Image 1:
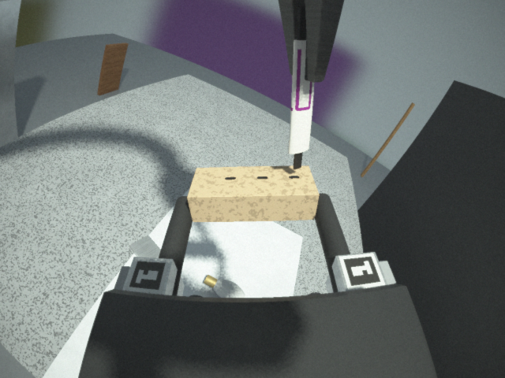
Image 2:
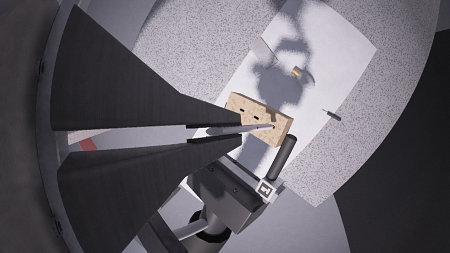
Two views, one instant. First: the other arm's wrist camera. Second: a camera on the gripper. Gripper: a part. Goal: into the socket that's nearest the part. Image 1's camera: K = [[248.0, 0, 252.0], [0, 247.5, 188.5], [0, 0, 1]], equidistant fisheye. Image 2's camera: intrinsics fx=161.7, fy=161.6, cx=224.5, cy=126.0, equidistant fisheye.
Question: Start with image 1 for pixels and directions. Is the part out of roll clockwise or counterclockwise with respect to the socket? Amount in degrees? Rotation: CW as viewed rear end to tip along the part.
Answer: Can't tell exactly from this view: somewhere between 11 degrees counterclockwise and 52 degrees counterclockwise. I'd look again from closer, or from another side.
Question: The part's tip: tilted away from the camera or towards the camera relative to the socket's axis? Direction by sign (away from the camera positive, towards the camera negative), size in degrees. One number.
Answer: 0
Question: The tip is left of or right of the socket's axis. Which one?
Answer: right
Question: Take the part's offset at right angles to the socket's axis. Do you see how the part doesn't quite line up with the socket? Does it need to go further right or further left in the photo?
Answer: It needs to go further left.
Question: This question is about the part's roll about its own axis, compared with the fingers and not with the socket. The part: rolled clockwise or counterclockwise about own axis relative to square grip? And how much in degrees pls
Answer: Can't tell exactly from this view: probably between 22 degrees clockwise and 18 degrees counterclockwise. I'd look again from closer, or from another side.
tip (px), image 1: (297,168)
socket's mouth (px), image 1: (294,177)
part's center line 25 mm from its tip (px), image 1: (301,120)
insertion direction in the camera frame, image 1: [0.02, 0.80, 0.60]
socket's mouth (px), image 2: (272,126)
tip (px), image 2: (271,126)
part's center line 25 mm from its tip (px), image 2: (254,127)
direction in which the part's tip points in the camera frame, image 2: [0.66, -0.04, 0.75]
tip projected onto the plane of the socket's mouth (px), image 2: (273,125)
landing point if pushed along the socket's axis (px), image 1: (296,175)
